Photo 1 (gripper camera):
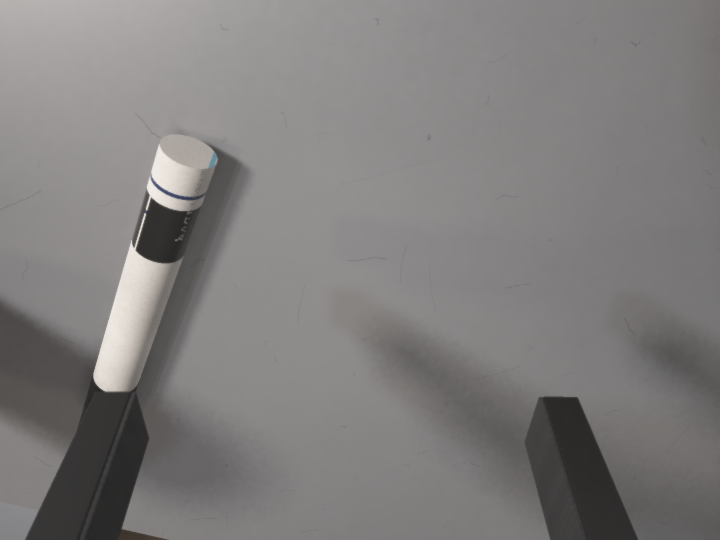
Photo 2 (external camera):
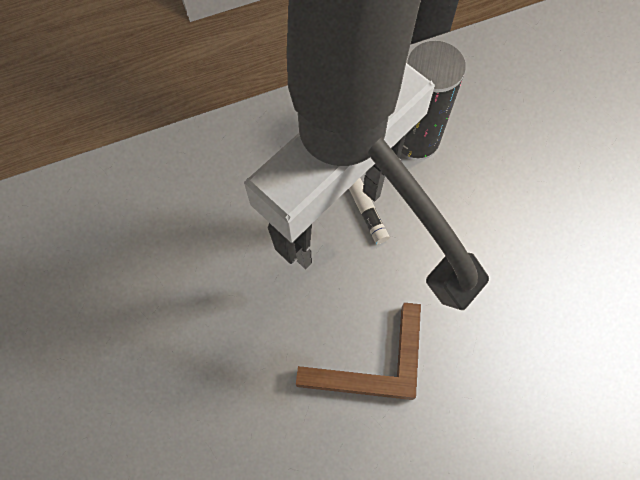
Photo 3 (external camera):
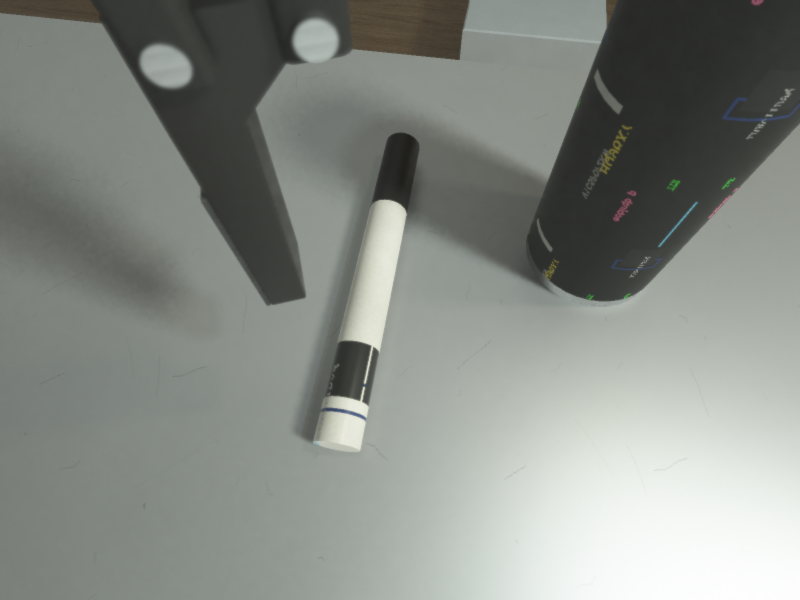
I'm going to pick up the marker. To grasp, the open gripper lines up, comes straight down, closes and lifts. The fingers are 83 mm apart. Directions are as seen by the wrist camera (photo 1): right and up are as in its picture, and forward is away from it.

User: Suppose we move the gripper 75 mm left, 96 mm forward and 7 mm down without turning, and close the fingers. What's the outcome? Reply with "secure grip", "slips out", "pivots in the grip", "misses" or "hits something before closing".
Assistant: secure grip
